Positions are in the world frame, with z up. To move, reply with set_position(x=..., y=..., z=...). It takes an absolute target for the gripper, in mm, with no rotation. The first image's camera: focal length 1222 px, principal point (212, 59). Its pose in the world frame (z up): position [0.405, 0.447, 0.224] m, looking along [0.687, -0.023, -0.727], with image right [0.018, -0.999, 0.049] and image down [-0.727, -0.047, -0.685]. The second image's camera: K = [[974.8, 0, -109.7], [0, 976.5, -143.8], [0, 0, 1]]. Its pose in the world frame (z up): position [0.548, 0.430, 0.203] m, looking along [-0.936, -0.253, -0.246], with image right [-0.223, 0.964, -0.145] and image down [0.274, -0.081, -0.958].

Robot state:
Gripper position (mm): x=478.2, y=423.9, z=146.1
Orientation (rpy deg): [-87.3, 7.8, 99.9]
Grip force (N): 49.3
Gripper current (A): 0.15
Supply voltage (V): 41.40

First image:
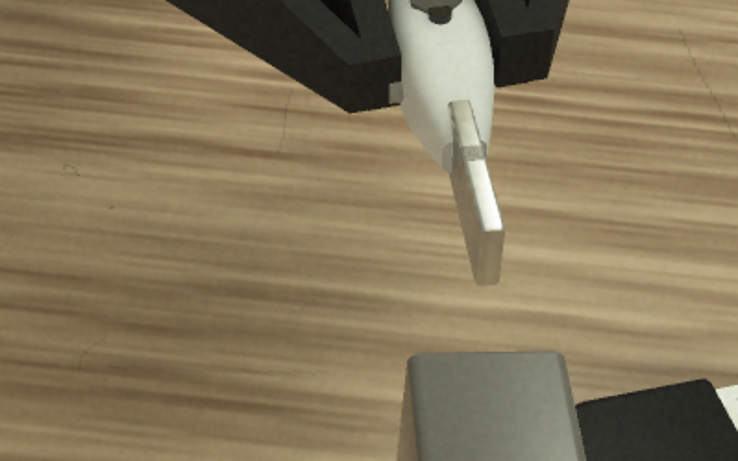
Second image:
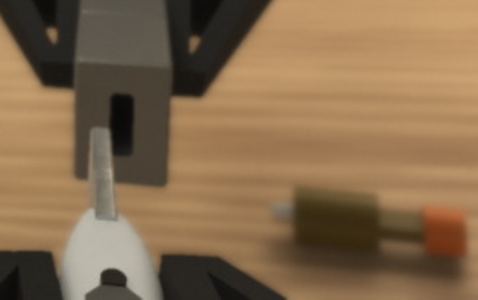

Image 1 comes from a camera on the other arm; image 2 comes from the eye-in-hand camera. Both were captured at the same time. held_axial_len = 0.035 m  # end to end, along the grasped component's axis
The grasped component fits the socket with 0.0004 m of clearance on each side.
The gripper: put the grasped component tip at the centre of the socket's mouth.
set_position(x=467.3, y=425.9, z=143.1)
